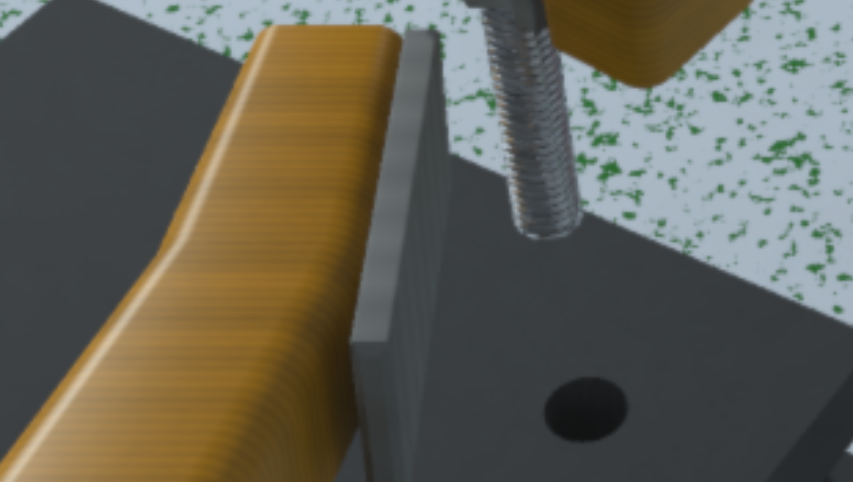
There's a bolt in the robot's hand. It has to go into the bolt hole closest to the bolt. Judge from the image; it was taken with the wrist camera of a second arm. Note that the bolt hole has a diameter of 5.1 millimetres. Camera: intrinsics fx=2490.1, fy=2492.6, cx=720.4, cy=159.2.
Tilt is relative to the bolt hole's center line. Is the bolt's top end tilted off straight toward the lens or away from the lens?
Away from the lens, 1.5 degrees.
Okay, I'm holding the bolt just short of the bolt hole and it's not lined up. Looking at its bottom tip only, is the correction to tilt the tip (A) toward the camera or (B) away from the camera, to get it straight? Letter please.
B
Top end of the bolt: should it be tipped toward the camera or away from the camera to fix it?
toward
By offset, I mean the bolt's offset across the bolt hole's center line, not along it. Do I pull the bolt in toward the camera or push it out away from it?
Pull it in toward the camera, 4.2 mm.
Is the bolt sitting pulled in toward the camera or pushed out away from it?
Pushed out away from the camera, 4.2 mm.
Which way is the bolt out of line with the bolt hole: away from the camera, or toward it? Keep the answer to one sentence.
It is out of line away from the camera.
